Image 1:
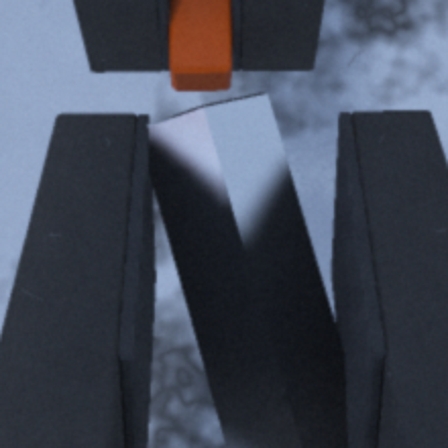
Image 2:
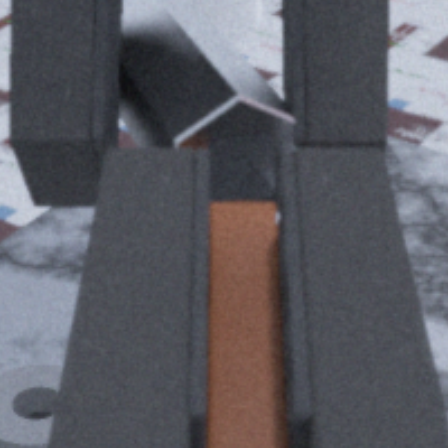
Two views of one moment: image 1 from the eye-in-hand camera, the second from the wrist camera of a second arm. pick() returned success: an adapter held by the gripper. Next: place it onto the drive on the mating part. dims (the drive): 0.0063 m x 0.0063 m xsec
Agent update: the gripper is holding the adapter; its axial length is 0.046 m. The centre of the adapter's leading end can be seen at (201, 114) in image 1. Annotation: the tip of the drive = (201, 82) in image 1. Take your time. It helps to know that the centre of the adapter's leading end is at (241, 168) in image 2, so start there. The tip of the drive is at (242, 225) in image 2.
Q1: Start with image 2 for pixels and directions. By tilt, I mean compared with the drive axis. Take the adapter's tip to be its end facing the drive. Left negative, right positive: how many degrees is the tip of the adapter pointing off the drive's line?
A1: 16°
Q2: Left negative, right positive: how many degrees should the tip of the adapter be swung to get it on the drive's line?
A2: -16°
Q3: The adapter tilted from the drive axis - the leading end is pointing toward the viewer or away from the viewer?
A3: Toward
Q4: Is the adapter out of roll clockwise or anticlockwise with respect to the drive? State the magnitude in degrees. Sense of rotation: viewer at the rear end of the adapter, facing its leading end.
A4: 0 degrees
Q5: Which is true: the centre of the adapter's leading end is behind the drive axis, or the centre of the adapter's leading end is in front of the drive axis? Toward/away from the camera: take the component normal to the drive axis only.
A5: In front
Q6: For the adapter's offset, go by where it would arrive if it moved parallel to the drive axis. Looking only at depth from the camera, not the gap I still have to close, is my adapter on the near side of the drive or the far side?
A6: It's on the near side.
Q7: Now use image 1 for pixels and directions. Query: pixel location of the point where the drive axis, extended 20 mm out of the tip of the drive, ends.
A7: (201, 272)
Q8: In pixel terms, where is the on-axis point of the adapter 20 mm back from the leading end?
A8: (257, 309)
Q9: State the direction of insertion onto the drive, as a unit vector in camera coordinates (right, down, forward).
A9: [-0.01, -0.92, 0.39]
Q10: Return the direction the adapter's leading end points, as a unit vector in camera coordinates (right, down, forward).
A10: [-0.28, -0.95, 0.15]
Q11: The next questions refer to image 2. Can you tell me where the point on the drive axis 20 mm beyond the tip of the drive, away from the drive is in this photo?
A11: (240, 109)
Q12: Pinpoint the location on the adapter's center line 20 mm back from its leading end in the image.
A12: (190, 100)
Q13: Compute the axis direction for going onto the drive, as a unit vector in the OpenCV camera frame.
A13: [0.00, 0.56, -0.83]
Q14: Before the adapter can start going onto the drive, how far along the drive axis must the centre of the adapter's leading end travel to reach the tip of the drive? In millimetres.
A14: 4.7 mm
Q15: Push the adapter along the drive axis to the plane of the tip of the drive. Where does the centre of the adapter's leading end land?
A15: (242, 198)
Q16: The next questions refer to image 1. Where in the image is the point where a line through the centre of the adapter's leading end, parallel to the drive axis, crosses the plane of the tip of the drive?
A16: (201, 70)
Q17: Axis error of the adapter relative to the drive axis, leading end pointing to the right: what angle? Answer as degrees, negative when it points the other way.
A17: -16
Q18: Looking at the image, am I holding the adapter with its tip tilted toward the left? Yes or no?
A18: Yes
